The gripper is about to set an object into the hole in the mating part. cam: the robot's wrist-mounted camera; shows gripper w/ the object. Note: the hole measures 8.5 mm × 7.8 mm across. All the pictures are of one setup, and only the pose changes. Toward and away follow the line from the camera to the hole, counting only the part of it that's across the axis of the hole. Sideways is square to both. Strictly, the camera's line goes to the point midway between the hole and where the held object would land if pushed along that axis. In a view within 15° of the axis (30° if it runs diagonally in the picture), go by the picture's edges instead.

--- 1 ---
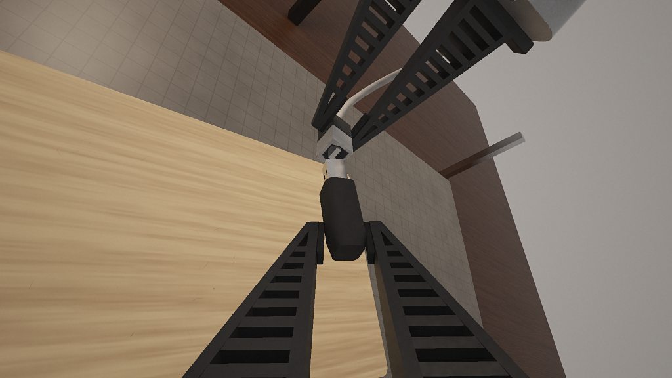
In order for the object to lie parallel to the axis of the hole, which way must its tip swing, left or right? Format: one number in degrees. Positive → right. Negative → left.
8
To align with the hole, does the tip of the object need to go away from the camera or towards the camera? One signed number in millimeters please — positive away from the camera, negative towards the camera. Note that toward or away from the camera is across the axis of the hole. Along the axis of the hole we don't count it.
2.2
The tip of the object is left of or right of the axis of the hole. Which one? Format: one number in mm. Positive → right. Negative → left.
-0.9
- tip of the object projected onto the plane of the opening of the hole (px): (332, 150)
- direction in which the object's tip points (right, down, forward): [-0.14, -0.77, 0.62]

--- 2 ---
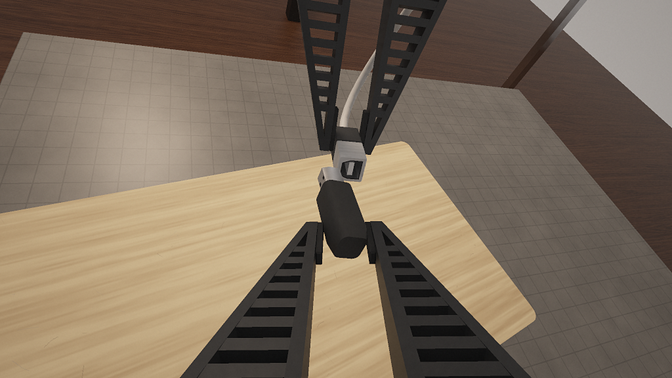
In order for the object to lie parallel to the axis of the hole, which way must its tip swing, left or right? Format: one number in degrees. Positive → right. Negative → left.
6
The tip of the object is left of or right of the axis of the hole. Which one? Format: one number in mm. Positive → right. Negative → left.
-9.9
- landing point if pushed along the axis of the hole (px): (327, 171)
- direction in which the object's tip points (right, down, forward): [-0.20, -0.64, 0.74]

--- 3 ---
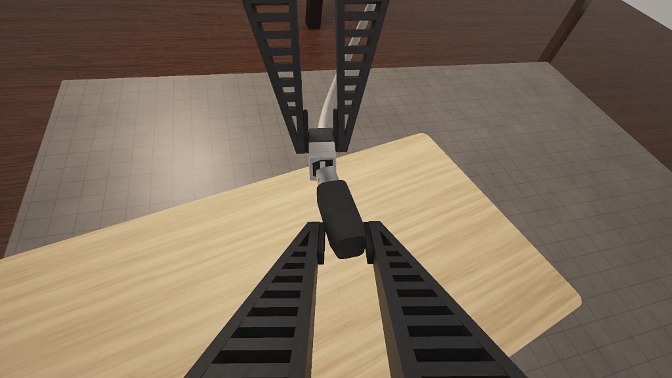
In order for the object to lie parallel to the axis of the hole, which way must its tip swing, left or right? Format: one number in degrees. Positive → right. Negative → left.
10
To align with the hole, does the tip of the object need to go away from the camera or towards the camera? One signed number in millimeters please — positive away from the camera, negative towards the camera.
1.5
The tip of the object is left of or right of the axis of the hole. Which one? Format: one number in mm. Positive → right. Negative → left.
0.7
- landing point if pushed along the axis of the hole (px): (324, 166)
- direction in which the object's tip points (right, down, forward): [-0.24, -0.64, 0.73]

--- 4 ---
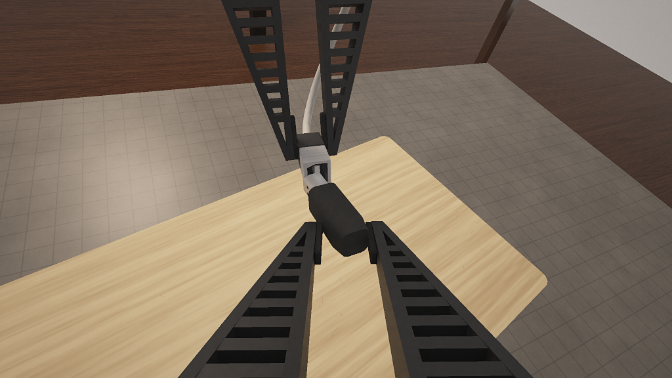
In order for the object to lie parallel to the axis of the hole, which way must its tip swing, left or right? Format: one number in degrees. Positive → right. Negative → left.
12
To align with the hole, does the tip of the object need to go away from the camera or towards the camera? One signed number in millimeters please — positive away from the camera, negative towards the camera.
-0.7
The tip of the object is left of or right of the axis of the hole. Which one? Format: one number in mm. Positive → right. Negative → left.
-3.6
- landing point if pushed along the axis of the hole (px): (309, 177)
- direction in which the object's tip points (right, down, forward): [-0.41, -0.52, 0.75]

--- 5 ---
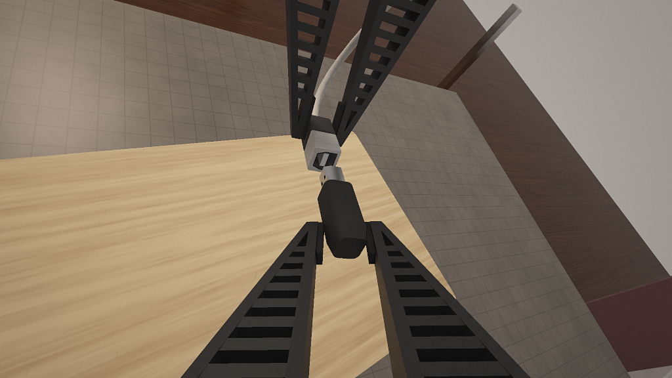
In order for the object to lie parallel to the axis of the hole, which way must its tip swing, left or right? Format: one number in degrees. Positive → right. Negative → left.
-1
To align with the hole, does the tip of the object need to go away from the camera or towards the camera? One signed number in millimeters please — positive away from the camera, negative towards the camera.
-2.5
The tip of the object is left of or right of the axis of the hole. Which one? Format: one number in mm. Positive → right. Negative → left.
0.6
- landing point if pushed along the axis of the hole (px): (327, 165)
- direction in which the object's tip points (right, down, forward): [-0.18, -0.65, 0.73]

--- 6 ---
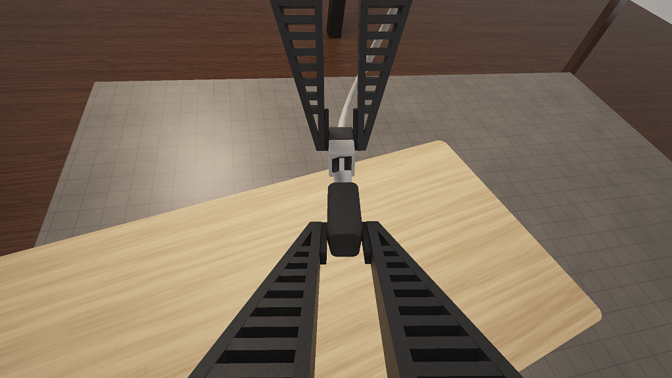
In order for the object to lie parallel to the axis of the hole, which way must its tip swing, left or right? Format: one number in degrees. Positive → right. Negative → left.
0
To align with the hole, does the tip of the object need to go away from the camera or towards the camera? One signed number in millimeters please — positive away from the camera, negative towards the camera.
0.0
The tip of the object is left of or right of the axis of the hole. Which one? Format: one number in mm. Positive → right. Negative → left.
0.0
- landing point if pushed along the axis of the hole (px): (341, 165)
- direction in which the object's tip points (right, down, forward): [-0.01, -0.58, 0.82]

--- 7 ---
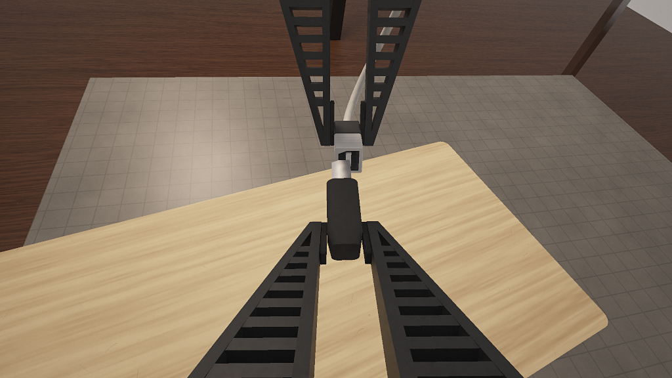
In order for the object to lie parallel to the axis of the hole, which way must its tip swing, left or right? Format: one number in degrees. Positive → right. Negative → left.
1
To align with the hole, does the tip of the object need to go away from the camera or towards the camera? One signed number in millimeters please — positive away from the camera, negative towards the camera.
-0.2
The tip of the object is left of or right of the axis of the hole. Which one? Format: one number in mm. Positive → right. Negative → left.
-3.4
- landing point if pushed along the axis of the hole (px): (340, 161)
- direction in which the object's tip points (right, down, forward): [-0.03, -0.75, 0.66]

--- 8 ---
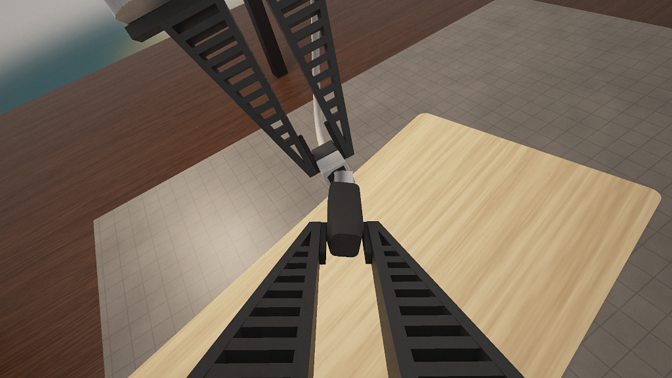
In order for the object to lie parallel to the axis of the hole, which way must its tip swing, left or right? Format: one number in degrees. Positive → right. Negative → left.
-15
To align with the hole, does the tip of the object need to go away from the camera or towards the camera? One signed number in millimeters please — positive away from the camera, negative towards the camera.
2.1
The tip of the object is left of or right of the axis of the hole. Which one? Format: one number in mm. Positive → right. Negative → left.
1.4
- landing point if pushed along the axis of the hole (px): (339, 173)
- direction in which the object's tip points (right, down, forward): [-0.01, -0.58, 0.82]
